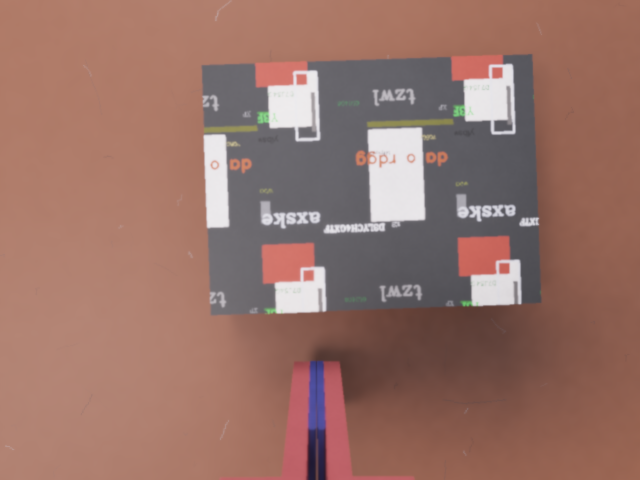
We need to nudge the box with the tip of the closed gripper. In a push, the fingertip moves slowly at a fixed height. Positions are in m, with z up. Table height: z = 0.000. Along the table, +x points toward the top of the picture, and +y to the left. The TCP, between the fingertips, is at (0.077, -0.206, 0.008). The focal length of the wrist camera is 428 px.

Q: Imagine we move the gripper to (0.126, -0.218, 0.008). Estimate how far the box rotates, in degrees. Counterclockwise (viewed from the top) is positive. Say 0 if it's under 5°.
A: 0

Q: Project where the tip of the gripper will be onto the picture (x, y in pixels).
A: (351, 239)

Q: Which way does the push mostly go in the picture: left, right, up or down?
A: up

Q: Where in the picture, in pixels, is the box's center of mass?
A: (367, 189)

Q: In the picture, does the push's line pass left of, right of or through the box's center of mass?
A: Through it
